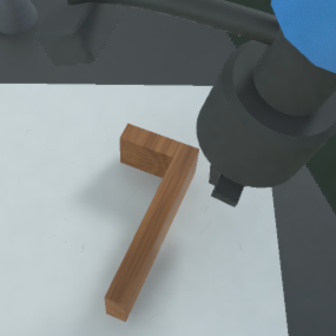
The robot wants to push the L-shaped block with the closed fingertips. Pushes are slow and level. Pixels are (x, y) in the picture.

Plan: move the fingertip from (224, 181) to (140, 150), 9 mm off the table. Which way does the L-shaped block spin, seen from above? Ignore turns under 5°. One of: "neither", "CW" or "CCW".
CCW
